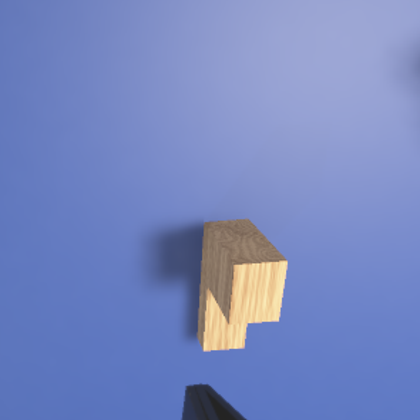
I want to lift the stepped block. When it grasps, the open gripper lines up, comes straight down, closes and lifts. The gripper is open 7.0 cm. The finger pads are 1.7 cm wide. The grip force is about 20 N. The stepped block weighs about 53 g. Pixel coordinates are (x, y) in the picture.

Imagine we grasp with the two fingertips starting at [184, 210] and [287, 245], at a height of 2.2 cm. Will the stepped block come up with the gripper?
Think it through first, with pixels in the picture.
Way in: clear.
The fingers overlap it by 3.6 cm from their tips.
They only catch its edge, so the first finger pushes it aside.
Answer: No
